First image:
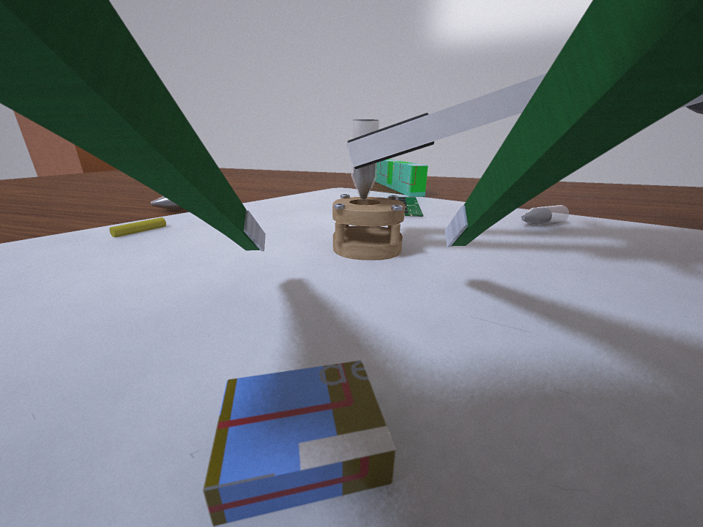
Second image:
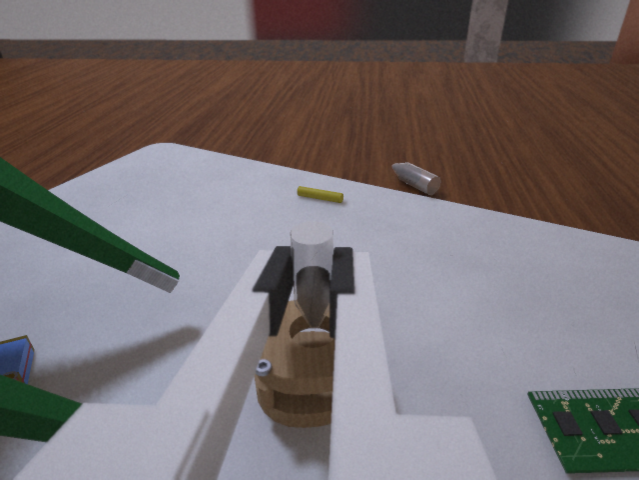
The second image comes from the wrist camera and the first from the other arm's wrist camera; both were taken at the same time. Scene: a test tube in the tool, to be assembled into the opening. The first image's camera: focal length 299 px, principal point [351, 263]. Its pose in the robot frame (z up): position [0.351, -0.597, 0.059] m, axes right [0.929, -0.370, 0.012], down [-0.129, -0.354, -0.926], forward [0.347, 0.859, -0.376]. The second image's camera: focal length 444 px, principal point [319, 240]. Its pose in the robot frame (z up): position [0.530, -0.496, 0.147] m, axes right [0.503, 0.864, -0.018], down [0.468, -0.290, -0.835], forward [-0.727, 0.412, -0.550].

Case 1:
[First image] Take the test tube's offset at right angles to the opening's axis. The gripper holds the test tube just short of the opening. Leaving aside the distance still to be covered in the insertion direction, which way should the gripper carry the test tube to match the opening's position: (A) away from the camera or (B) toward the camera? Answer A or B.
B
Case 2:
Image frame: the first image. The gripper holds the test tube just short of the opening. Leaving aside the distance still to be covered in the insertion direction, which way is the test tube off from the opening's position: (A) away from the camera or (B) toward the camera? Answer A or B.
A
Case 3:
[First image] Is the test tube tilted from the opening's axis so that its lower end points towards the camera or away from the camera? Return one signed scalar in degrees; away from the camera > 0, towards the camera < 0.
0.0
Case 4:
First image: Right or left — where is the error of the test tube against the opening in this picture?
Left
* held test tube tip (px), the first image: [363, 199]
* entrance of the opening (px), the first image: [364, 202]
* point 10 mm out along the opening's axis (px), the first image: [365, 184]
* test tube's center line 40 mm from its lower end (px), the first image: [365, 123]
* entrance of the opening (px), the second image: [313, 329]
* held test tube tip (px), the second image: [314, 325]
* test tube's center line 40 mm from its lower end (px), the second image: [311, 236]
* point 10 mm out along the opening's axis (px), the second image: [312, 309]
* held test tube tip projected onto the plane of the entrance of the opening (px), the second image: [314, 328]
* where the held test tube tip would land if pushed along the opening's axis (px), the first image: [363, 201]
